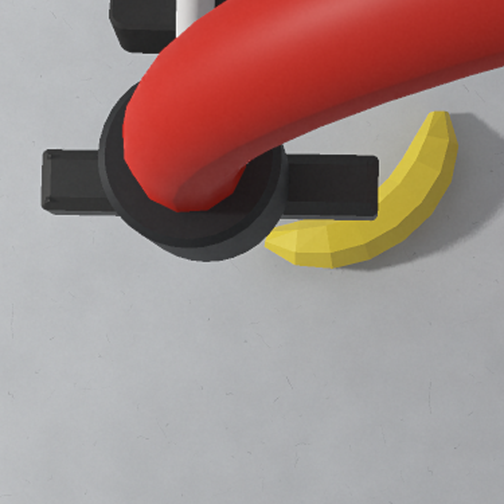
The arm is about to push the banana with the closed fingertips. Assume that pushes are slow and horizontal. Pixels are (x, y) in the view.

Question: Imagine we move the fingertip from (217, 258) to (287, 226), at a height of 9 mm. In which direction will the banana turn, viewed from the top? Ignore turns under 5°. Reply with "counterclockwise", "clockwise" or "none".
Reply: none
